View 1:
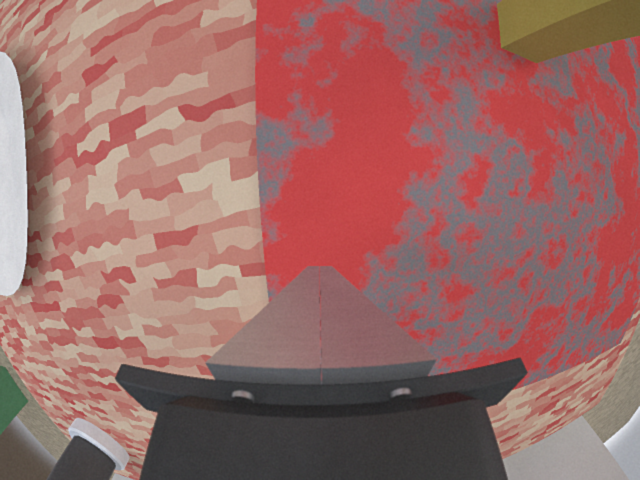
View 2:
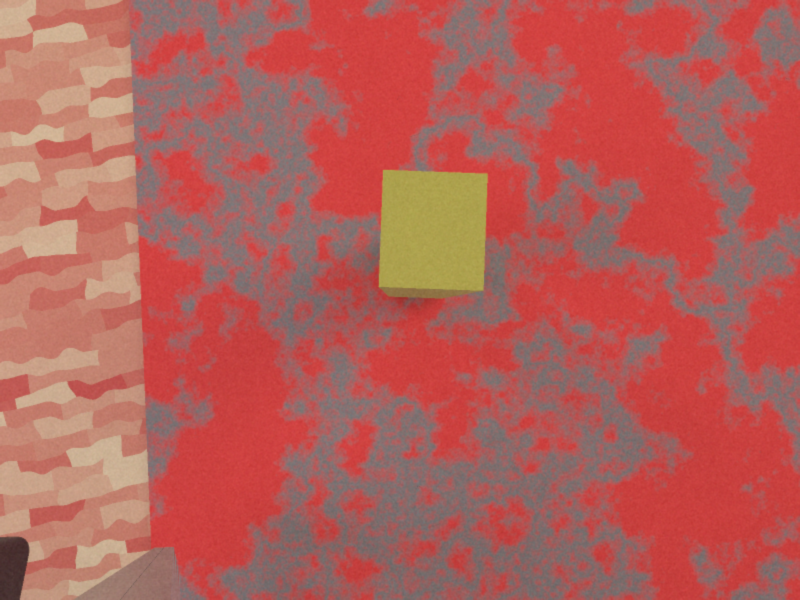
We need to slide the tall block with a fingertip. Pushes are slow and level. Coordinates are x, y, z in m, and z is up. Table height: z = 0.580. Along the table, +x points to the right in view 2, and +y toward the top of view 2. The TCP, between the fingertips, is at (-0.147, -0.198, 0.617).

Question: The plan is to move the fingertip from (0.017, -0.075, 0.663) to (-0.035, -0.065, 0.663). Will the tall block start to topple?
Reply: Yes.
